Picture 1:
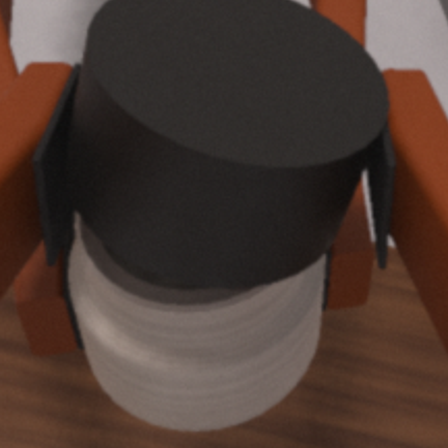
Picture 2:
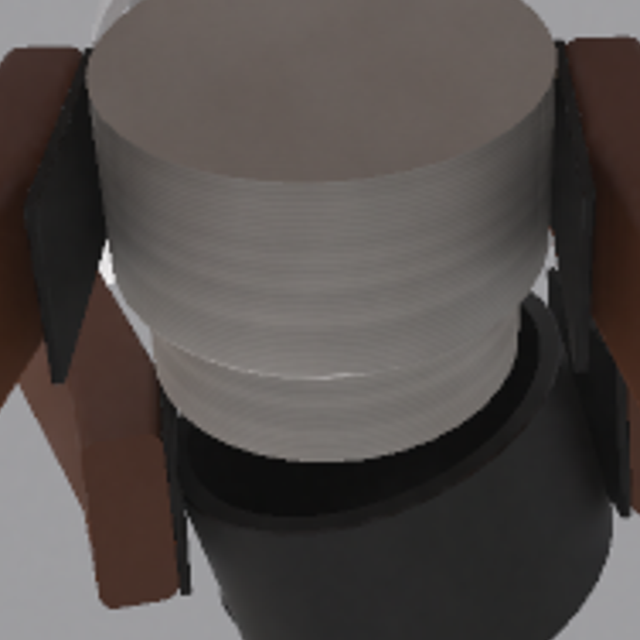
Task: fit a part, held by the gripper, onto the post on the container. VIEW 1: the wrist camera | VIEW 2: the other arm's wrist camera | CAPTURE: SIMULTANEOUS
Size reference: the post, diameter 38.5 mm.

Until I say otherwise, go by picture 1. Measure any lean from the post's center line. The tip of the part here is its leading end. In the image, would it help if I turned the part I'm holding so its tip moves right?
Yes

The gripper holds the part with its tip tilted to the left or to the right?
The tip is tilted to the left.

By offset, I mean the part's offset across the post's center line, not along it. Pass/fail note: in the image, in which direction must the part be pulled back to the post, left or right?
Left

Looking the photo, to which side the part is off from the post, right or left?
Right

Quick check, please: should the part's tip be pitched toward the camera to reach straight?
No

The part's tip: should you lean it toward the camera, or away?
away

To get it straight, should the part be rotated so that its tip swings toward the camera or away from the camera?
Away from the camera
